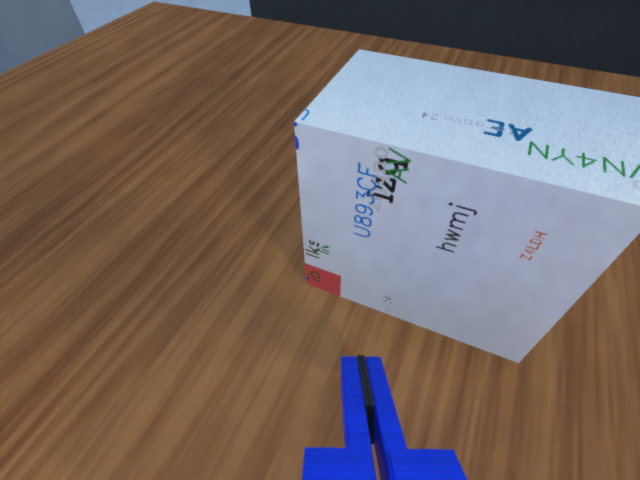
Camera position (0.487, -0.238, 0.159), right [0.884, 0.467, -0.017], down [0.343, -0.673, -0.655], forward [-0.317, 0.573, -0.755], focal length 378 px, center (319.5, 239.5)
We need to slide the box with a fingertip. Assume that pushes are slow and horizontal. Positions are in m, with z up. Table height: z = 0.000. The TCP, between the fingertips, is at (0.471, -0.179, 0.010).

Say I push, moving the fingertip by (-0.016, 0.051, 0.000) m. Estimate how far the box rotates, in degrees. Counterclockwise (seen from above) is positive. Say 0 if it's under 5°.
-18

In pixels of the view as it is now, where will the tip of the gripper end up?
(372, 265)

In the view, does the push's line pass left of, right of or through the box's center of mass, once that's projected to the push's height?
Left of it

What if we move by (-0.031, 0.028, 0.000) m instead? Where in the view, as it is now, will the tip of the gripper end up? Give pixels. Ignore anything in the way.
(324, 289)
